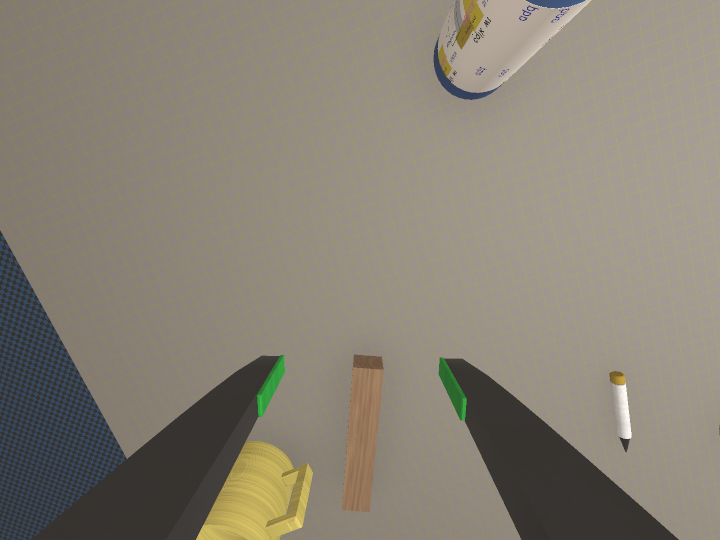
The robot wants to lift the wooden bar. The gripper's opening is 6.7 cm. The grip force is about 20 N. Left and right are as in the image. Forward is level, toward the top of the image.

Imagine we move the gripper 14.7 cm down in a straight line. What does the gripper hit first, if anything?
Nothing
